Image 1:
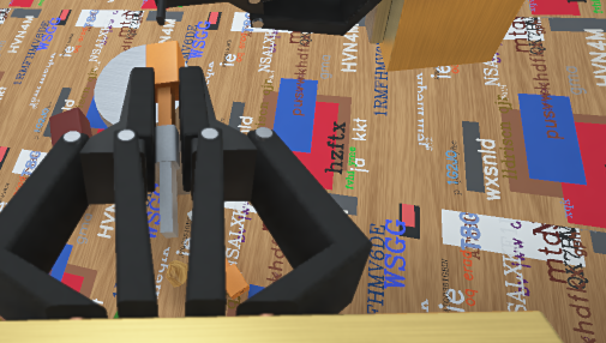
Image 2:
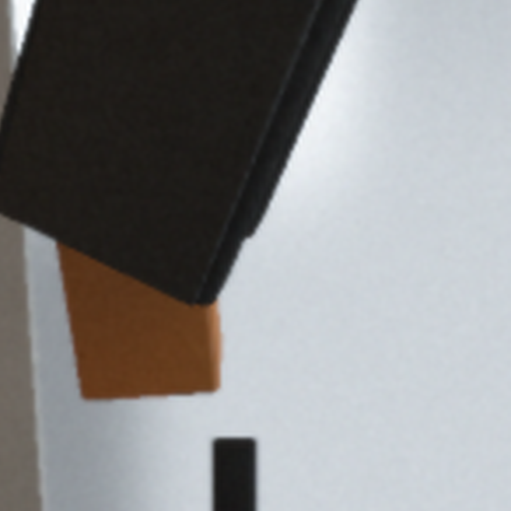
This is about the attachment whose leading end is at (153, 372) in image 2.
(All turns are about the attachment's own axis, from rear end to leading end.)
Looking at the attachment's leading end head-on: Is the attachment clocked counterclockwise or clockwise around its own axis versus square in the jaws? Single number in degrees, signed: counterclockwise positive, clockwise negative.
-12
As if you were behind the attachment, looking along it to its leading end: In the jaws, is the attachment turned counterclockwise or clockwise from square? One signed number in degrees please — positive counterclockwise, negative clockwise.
12
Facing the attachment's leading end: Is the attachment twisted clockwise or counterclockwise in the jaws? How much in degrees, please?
Clockwise, 12 degrees
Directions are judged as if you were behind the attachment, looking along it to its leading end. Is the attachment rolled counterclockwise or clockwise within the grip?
Counterclockwise
